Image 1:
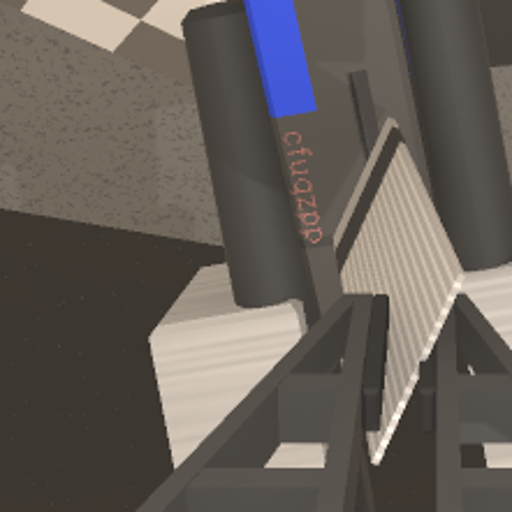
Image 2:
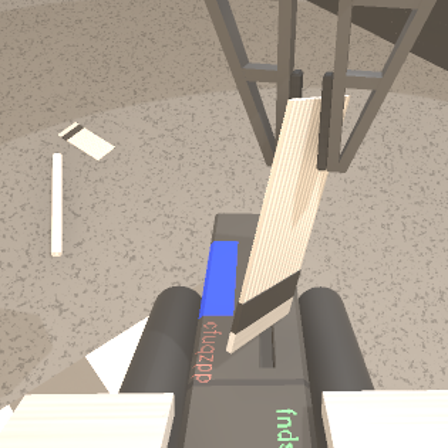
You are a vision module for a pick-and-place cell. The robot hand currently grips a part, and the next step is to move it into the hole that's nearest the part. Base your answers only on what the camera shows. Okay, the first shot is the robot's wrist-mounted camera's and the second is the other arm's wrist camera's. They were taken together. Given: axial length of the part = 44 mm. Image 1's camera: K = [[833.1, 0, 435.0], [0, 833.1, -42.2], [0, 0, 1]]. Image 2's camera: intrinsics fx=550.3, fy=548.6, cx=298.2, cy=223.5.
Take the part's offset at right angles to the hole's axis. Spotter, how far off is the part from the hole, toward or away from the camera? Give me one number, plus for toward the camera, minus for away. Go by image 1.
-4.4 mm
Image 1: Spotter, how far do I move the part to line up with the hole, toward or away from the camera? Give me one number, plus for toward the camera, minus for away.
+4.4 mm
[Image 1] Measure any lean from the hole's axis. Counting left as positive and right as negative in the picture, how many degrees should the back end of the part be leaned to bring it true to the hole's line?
10°
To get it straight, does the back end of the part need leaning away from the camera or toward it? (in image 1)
Away from the camera
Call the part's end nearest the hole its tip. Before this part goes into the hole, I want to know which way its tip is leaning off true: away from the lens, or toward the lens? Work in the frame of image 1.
Away from the lens
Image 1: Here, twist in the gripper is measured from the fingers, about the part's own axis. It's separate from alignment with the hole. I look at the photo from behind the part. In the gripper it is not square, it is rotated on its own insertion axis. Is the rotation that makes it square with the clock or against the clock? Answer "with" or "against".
against
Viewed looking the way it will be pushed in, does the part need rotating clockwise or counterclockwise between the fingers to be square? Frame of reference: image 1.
counterclockwise
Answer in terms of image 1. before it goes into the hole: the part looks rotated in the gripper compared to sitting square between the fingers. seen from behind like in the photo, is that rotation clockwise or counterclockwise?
clockwise
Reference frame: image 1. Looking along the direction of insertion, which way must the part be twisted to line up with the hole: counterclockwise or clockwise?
counterclockwise
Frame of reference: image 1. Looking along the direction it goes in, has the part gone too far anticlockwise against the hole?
No
